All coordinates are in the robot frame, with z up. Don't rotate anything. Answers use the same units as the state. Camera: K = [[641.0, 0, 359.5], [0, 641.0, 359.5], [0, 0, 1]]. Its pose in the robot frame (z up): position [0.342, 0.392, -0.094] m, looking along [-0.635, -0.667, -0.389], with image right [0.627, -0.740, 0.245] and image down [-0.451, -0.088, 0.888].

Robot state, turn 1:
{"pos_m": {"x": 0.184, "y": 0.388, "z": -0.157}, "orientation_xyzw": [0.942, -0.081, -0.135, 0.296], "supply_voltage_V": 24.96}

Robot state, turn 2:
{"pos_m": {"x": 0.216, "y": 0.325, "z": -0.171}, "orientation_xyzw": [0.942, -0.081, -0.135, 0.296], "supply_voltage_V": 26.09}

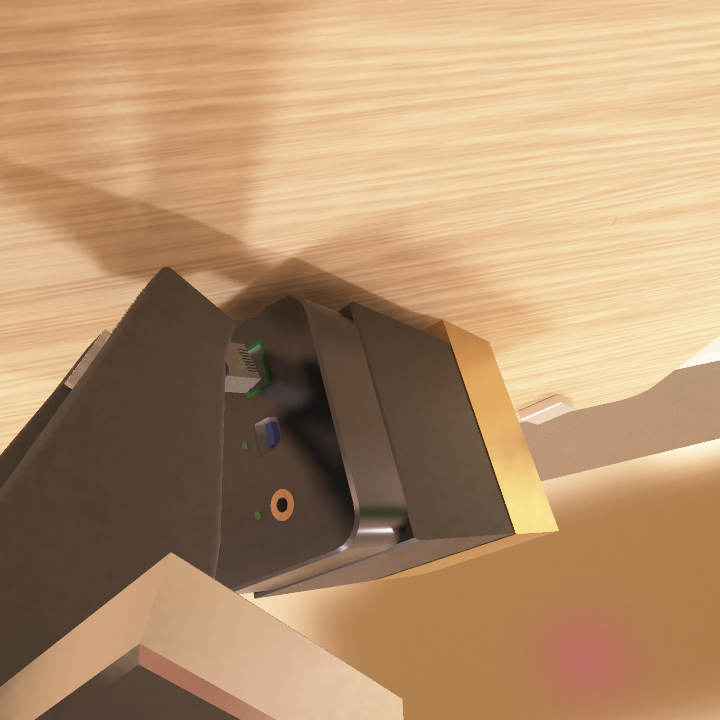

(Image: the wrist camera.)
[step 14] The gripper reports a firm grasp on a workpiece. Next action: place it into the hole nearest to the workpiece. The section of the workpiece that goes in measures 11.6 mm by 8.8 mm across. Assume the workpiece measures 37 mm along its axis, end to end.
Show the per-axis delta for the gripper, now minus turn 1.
{"x": 0.032, "y": -0.063, "z": -0.014}
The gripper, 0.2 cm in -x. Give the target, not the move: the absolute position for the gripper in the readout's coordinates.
{"x": 0.214, "y": 0.325, "z": -0.171}
